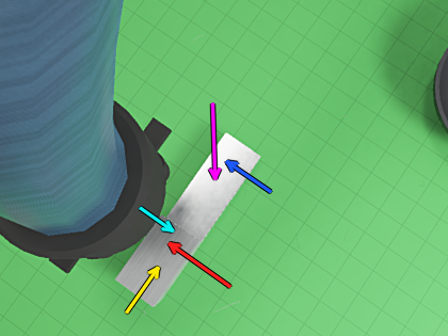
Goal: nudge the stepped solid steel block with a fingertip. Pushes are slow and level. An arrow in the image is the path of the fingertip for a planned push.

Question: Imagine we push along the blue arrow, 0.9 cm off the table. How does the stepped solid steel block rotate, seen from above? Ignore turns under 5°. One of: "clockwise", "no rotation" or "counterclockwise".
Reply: counterclockwise
